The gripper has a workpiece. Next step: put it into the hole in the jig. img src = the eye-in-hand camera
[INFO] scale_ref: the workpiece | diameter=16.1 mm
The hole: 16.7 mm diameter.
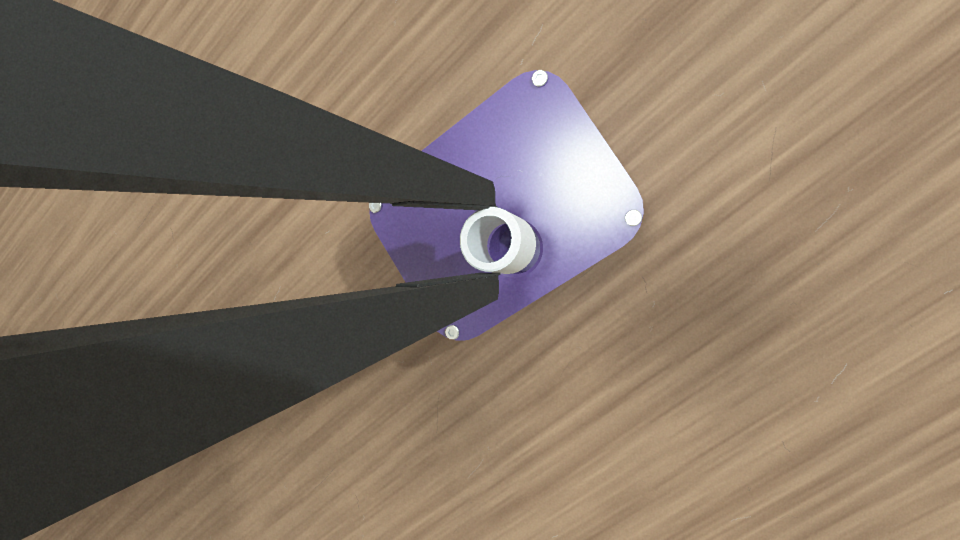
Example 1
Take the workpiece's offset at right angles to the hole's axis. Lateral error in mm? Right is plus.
3.4 mm

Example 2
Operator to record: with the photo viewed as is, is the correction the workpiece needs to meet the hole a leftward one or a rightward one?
Leftward

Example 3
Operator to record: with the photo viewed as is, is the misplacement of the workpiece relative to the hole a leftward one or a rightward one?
Rightward

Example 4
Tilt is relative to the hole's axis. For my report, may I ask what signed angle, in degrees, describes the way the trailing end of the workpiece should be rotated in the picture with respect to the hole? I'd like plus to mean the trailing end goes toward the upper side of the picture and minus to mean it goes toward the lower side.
-6.5°

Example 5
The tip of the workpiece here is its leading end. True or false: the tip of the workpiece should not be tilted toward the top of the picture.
False

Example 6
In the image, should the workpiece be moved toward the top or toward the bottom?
Bottom

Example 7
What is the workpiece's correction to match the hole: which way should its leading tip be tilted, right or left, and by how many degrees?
Left, 4.4 degrees
